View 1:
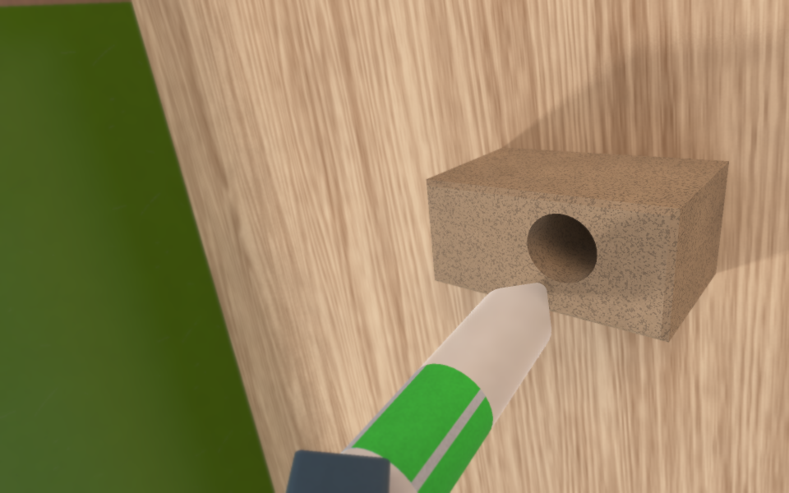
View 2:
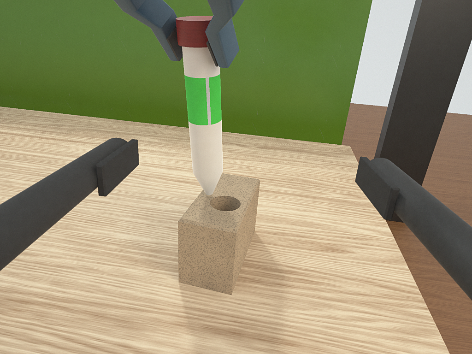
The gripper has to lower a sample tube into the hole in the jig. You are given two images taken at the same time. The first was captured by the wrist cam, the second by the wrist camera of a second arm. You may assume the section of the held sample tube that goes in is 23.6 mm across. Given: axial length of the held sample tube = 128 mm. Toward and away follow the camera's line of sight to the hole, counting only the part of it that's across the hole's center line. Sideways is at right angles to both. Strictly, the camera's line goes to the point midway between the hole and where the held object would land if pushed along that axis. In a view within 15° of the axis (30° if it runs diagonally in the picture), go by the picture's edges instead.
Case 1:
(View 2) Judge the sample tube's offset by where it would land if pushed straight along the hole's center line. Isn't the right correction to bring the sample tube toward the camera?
Yes
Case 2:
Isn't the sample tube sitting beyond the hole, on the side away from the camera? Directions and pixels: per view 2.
Yes
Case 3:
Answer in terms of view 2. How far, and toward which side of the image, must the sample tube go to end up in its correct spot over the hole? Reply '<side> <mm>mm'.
right 13mm
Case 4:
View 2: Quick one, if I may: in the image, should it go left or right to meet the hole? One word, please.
right
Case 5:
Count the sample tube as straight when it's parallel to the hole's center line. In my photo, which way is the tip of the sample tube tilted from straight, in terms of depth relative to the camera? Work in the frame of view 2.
Away from the camera
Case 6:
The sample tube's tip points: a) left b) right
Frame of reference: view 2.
b
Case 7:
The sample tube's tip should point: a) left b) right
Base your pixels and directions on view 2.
a
